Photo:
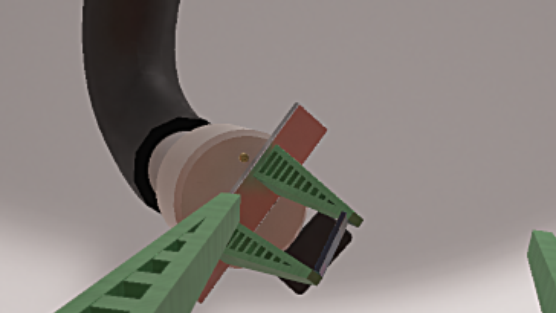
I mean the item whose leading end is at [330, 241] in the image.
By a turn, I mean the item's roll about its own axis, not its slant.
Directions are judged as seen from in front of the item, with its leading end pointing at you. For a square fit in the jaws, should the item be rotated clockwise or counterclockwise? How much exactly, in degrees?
10.1 degrees clockwise
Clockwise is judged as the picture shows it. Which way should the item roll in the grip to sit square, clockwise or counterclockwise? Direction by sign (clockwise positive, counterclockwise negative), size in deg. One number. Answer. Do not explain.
10.1
